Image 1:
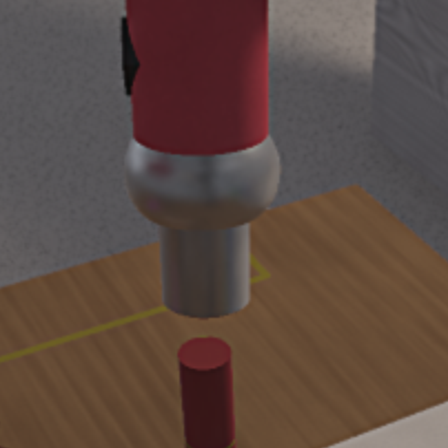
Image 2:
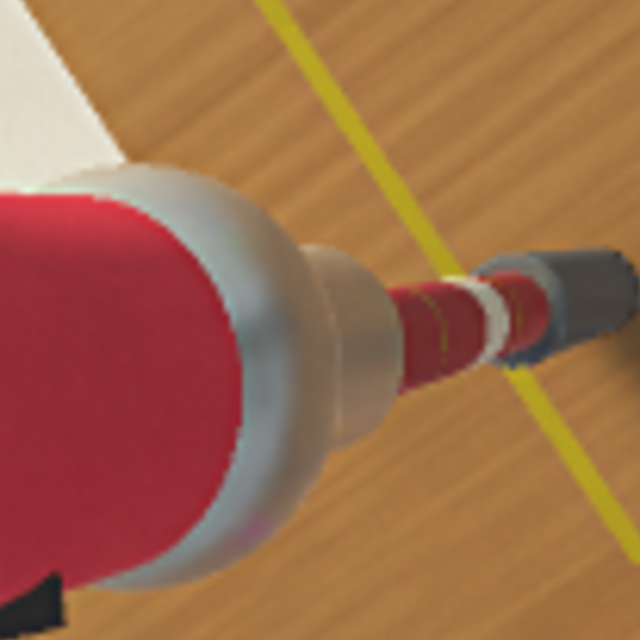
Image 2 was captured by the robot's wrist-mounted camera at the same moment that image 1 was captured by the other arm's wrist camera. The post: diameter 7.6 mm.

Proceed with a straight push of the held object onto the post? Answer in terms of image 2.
Not yet. Tilt the held object's back end 10° closer to the camera, pivoting on its leading end. Move the held object 1 mm down in the image and 2 mm farther from the camera. Then slide it straight on.
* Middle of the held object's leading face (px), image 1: (206, 299)
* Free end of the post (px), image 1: (204, 352)
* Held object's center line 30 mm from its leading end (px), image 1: (199, 81)
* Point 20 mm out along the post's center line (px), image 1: (196, 234)
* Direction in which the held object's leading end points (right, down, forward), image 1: [-0.01, 0.88, 0.48]
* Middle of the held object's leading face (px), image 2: (312, 349)
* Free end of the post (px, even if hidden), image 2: (332, 355)
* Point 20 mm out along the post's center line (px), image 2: (225, 381)
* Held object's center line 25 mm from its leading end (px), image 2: (54, 389)
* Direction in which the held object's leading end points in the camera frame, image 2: [0.37, -0.02, 0.93]
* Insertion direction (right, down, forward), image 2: [0.20, -0.02, 0.98]
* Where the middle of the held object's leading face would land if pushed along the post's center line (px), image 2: (362, 338)
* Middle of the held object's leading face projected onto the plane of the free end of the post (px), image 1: (210, 361)
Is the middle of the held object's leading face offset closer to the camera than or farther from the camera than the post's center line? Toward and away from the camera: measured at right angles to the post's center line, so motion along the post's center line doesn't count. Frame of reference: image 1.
Closer
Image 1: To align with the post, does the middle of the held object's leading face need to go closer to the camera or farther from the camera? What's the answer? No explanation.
Farther
